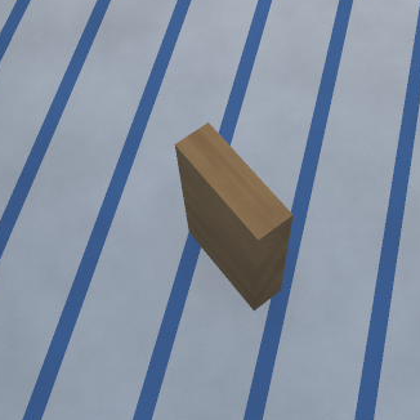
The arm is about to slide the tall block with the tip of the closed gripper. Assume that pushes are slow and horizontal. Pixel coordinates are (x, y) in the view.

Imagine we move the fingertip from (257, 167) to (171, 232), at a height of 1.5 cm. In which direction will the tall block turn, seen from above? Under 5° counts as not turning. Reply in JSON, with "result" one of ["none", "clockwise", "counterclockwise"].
{"result": "counterclockwise"}

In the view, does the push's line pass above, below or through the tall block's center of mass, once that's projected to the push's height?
Above it

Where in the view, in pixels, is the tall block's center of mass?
(233, 224)

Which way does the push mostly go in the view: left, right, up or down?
left
